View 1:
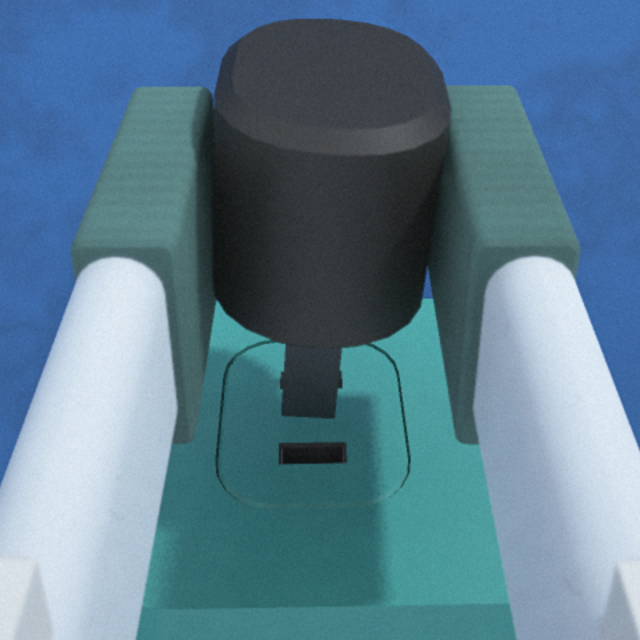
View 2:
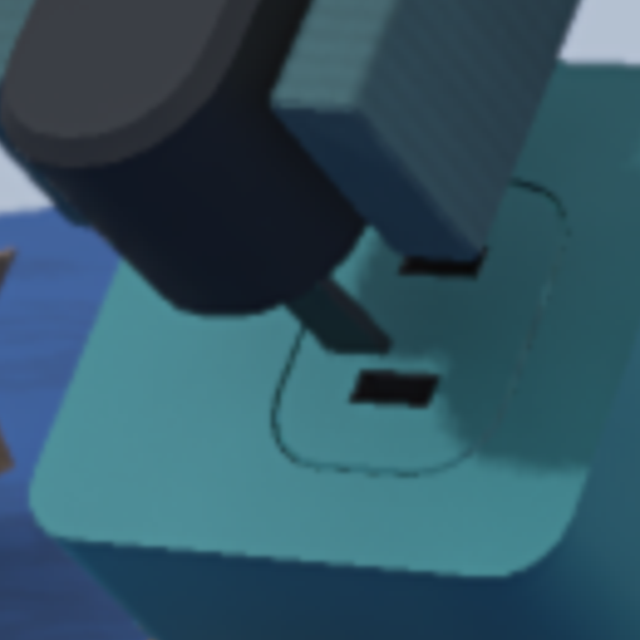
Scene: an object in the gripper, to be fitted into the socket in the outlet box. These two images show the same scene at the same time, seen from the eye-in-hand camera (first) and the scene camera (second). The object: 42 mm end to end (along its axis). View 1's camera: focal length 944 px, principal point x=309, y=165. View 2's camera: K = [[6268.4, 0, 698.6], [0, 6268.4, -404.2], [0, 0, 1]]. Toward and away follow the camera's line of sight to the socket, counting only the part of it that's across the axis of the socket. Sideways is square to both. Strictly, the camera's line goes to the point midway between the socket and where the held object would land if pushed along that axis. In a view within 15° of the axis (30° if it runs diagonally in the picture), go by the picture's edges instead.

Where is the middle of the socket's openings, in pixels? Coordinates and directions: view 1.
x=312, y=414
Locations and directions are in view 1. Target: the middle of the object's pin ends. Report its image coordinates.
x=308, y=377
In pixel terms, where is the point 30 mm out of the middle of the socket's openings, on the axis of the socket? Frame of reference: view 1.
x=309, y=216
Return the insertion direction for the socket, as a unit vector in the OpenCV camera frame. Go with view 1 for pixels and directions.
[0.01, 0.87, 0.50]
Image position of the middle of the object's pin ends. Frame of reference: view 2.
x=389, y=284
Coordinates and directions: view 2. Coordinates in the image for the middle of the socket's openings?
x=419, y=323
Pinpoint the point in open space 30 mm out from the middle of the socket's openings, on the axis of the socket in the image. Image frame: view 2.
x=257, y=134
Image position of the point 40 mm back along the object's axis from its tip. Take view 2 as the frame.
x=141, y=17
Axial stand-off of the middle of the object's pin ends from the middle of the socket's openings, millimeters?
6.4 mm
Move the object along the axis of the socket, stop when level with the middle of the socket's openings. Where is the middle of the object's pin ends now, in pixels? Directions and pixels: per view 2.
x=422, y=323
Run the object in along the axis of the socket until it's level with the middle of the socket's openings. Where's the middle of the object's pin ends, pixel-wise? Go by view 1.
x=309, y=414
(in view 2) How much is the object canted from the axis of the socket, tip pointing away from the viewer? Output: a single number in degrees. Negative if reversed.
-4
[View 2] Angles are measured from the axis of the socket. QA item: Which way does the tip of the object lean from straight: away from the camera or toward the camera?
The tip leans 4° toward the camera.
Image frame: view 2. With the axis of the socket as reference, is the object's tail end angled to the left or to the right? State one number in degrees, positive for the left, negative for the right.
2
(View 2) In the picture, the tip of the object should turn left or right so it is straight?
left
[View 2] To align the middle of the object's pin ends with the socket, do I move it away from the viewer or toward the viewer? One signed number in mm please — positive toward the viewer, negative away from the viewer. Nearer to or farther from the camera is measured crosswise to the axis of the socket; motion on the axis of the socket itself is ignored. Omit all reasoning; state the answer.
-0.3
